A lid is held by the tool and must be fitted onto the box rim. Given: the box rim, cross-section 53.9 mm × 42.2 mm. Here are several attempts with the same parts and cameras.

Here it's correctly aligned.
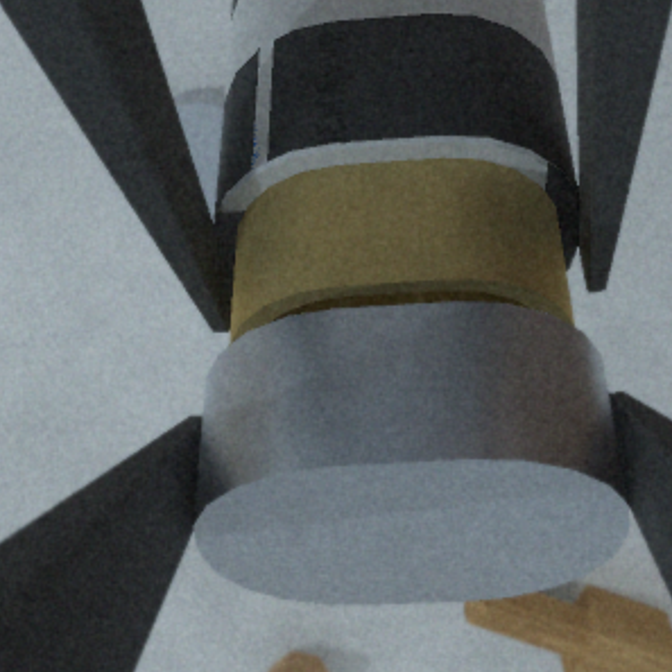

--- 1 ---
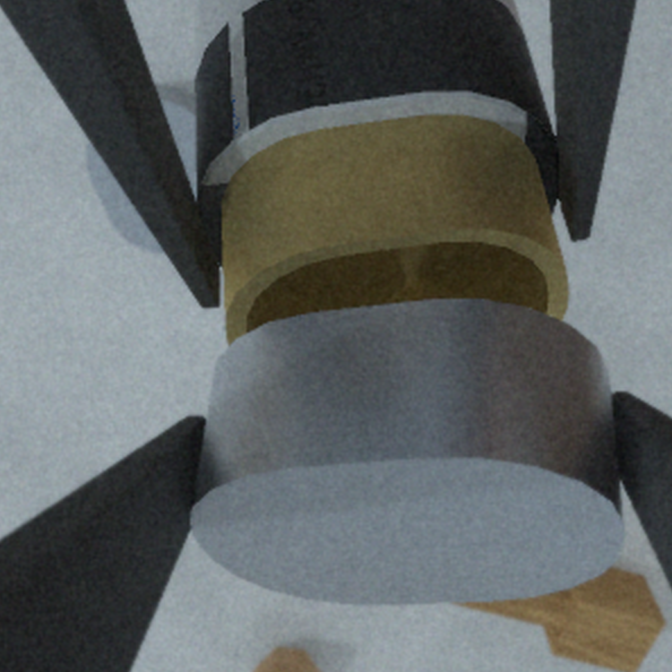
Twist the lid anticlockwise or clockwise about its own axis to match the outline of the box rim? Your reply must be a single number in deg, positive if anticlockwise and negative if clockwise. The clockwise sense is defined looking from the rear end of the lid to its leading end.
-10

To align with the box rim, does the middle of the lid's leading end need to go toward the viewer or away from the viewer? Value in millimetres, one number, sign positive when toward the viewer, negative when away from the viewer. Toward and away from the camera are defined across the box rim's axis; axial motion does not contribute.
3

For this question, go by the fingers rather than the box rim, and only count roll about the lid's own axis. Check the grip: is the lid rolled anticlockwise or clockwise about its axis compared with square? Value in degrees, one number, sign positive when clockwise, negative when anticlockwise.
-10
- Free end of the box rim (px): (398, 323)

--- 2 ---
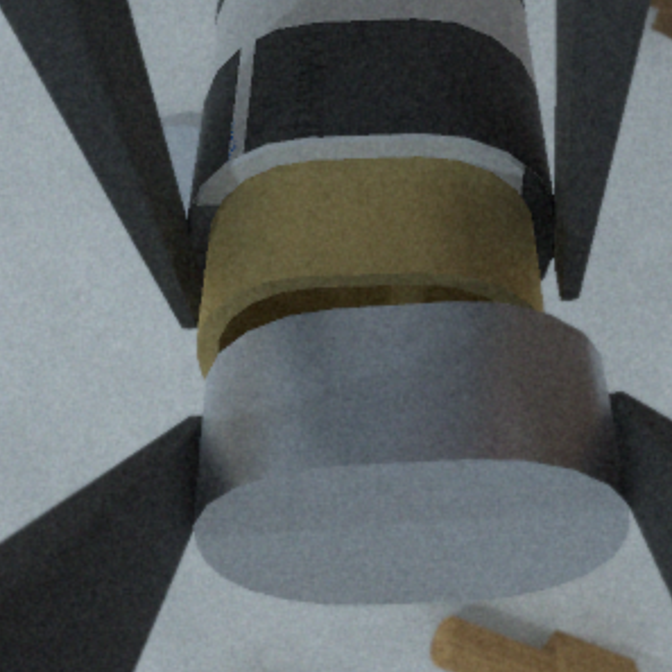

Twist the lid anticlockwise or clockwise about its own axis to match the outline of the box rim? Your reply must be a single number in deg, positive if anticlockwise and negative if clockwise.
-2

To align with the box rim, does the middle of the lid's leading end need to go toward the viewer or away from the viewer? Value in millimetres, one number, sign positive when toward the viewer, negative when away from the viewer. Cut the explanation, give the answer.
2

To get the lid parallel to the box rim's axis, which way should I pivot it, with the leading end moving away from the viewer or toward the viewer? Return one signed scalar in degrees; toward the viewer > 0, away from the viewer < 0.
-3

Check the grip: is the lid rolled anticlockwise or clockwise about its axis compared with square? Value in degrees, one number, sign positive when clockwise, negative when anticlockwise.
0
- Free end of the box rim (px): (372, 363)
